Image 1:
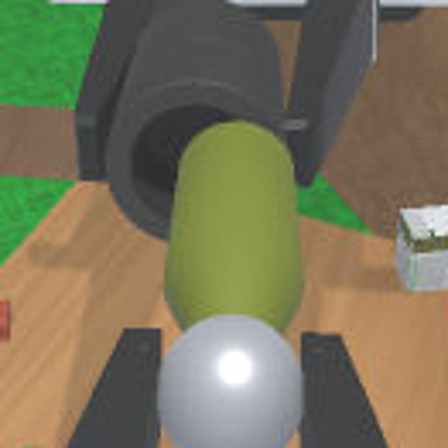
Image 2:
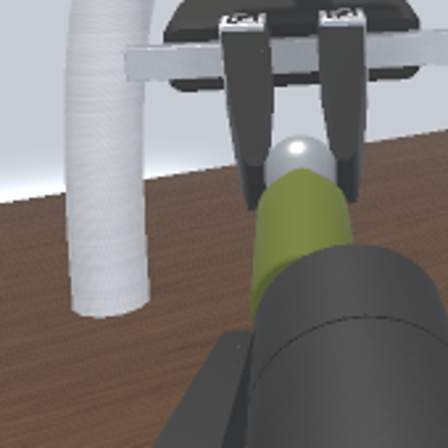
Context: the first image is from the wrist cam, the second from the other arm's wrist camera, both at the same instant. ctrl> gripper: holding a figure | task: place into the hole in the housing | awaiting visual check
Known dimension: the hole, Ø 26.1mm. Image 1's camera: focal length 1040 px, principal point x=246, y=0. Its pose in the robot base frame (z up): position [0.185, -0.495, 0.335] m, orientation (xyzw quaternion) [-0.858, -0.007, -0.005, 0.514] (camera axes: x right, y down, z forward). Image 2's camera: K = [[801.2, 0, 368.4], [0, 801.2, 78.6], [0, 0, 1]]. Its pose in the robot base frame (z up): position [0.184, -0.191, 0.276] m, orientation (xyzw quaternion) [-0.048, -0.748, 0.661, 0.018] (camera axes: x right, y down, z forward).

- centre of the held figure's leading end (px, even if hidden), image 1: x=236, y=173
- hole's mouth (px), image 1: x=196, y=166
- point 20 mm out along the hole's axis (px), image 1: x=191, y=218
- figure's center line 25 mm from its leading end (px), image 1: x=234, y=243
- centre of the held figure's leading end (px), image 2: x=307, y=305
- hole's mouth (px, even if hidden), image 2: x=350, y=328
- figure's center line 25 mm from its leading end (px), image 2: x=304, y=240
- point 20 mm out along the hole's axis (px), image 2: x=342, y=271
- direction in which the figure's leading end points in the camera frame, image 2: [0.10, 0.30, -0.95]
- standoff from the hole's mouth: 0.60 cm
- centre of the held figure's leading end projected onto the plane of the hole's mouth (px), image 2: x=308, y=323
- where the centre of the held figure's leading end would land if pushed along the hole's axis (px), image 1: x=236, y=159
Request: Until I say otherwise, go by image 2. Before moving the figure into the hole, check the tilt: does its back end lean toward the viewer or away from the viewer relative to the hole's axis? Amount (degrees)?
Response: 0 degrees
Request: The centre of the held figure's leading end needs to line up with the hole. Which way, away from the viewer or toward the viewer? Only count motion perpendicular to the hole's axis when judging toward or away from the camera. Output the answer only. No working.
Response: away
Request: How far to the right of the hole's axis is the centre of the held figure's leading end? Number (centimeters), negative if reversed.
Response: -0.76
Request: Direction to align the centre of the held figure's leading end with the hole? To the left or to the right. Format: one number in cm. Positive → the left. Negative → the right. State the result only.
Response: -0.76
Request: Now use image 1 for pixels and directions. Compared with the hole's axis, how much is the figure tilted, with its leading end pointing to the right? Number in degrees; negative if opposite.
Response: 0
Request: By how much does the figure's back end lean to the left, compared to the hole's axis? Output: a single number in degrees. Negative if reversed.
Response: 0
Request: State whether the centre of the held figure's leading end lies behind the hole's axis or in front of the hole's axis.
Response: in front
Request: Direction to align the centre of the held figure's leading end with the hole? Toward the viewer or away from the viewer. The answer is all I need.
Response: away
